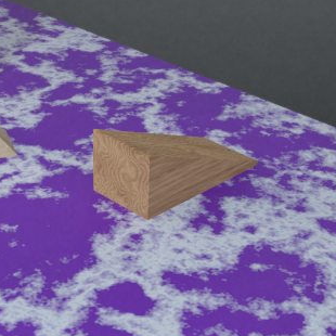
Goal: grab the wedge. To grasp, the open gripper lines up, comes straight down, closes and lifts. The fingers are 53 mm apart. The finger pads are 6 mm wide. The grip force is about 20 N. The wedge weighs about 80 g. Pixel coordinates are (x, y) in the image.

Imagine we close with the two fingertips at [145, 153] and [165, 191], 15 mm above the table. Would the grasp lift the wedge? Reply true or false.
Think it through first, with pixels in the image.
Way in: a finger hits the wedge at [163, 156].
Answer: false
